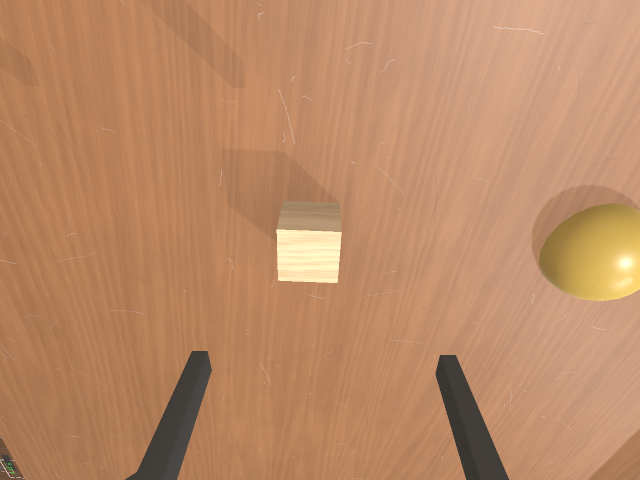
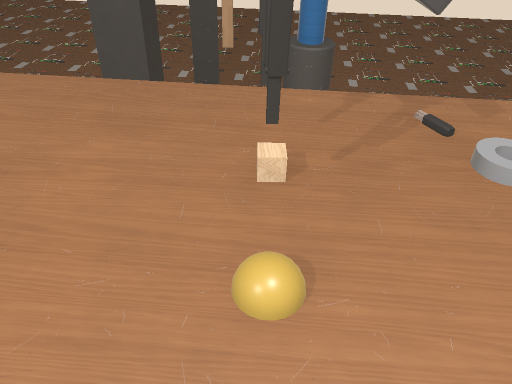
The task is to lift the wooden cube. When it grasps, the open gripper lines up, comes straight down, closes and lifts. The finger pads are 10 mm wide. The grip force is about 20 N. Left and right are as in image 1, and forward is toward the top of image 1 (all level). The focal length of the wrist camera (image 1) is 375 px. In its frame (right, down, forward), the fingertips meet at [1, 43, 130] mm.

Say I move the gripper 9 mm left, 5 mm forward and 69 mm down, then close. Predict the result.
It's held firmly, and lifts cleanly.

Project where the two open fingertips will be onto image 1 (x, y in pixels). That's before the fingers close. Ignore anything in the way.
[227, 242] and [386, 244]

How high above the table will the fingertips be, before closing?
15 mm
